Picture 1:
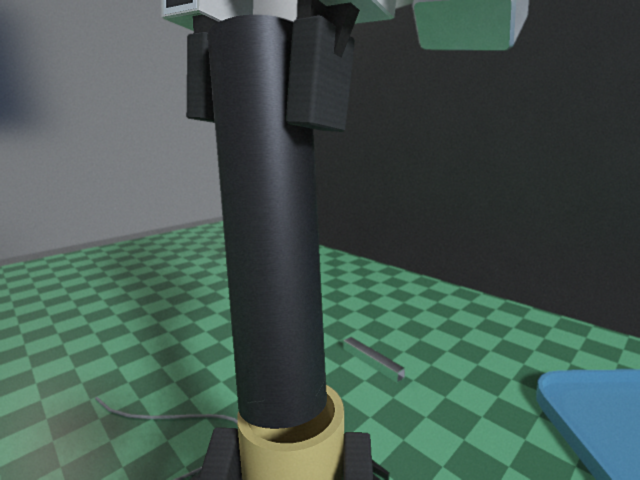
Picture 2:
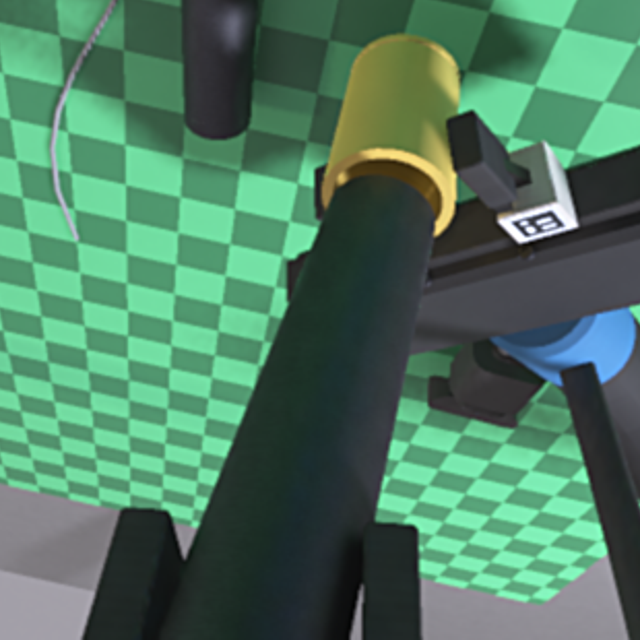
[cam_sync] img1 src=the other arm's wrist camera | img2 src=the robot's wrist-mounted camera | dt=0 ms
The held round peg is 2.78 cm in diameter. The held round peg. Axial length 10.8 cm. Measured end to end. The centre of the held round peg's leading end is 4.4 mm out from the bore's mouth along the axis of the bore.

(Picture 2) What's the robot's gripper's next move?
Swing the held round peg's back end 5 deg right and 4 deg farther from the camera, pivoting on its tip. Shift the held round peg 0.8 mm right and 2.5 mm closer to the camera. Then push it straight in.
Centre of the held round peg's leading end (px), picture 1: (283, 400)
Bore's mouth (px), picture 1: (291, 409)
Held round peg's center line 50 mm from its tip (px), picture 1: (272, 243)
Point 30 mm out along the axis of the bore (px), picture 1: (287, 323)
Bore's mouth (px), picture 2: (387, 200)
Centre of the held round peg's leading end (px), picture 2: (381, 219)
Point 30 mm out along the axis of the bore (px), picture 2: (373, 291)
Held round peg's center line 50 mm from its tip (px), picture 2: (333, 376)
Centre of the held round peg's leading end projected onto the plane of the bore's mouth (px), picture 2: (382, 207)
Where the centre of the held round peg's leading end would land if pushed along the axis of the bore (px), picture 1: (283, 412)
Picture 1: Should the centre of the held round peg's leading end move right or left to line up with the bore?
Right
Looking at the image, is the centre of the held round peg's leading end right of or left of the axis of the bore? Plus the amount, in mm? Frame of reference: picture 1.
Left, 2.4 mm
